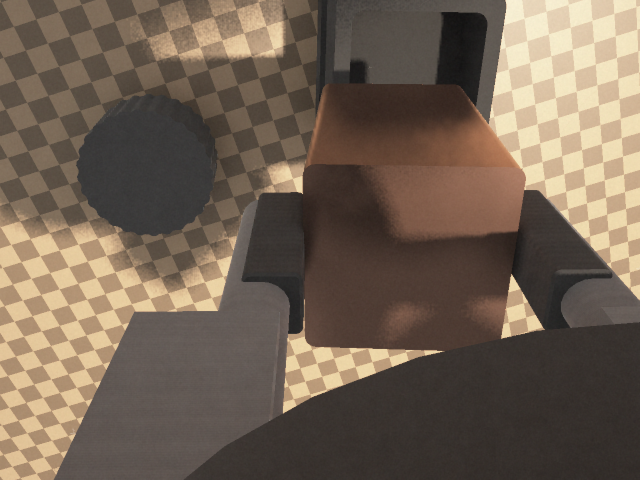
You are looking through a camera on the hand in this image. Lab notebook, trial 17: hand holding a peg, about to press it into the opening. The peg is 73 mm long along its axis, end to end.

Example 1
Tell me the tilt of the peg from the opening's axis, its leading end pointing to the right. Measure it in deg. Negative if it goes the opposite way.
8
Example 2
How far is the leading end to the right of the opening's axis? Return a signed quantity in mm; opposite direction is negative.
-13.1
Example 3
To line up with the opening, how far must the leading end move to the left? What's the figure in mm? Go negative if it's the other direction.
-13.1
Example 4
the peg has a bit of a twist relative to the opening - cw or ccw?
ccw
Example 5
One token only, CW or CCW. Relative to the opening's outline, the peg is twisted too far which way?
CCW
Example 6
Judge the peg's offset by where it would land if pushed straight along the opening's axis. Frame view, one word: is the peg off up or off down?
down
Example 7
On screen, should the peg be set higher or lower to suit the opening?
higher
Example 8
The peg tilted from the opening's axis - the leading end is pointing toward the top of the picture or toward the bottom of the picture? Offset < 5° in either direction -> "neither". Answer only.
neither
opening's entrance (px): (415, 82)
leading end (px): (389, 151)
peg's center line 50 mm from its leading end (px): (399, 217)
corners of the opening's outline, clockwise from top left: (352, 10), (489, 12), (470, 145), (346, 146)
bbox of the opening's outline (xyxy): [346, 10, 489, 146]
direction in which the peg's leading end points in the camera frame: [0.05, -0.43, 0.90]
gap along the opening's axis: 26.1 mm
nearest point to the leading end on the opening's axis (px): (435, 100)
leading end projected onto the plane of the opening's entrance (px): (374, 128)
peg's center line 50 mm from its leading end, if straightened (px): (429, 218)
